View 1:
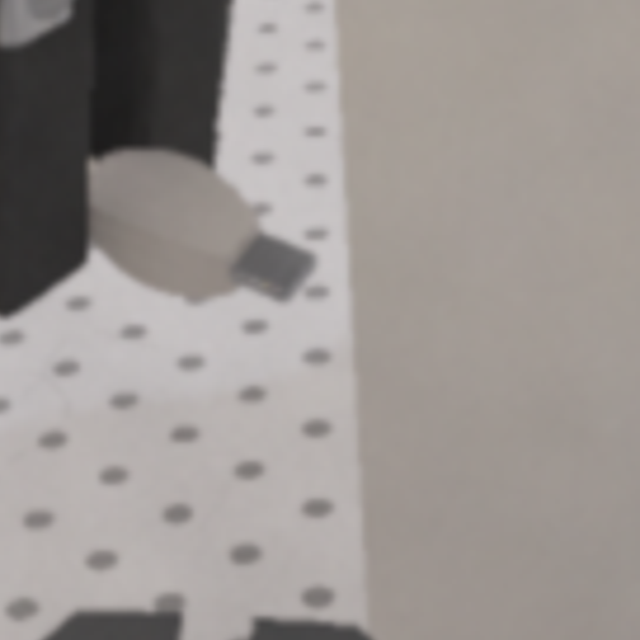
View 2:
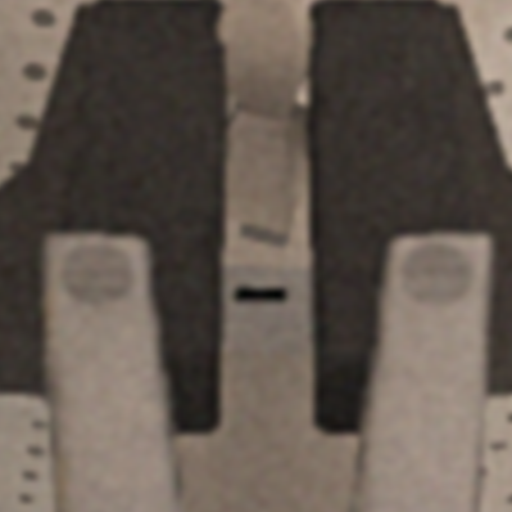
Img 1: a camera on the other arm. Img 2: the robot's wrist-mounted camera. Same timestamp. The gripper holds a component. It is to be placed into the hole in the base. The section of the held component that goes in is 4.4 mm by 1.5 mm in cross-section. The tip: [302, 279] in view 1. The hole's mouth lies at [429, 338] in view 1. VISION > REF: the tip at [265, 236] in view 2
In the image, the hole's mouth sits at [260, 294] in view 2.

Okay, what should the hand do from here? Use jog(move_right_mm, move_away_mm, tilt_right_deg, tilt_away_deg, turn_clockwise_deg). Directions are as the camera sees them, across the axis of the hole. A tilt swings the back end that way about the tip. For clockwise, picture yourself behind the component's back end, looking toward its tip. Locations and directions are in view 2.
jog(-0.1, 1.5, 2, 8, -17)

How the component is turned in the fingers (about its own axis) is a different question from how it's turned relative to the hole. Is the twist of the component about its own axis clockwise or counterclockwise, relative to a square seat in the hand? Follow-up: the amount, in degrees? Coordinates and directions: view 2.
Clockwise, 18 degrees

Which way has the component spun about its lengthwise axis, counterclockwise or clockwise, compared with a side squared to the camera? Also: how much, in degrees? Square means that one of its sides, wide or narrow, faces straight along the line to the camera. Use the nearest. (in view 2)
Hard to tell from this view: somewhere between 36 degrees clockwise and 5 degrees clockwise. A closer look or another angle would help.
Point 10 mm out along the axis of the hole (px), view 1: [312, 300]
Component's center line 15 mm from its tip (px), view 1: [136, 209]
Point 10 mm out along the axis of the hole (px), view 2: [264, 230]
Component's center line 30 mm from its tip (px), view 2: [265, 24]
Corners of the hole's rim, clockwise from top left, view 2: [234, 285], [287, 287], [287, 304], [233, 302]
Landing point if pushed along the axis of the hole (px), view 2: [260, 306]
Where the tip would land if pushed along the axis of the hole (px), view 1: [428, 319]

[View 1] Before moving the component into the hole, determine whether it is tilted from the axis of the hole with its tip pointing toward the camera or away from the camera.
Away

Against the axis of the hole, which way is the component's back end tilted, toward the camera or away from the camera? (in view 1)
Toward
